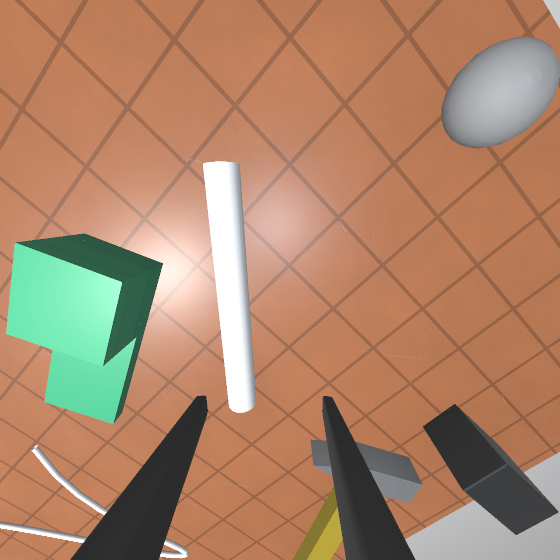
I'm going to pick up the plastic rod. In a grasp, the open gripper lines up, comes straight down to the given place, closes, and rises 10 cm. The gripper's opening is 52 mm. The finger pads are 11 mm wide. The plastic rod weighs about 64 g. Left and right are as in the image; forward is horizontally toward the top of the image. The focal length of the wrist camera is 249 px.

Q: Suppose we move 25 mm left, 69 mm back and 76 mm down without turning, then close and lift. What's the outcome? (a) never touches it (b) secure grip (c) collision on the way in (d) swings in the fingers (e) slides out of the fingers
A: b

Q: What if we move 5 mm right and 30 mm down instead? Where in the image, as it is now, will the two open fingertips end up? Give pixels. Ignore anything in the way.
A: [231, 364] and [323, 364]

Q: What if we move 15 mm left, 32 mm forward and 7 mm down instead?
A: [172, 332] and [288, 332]
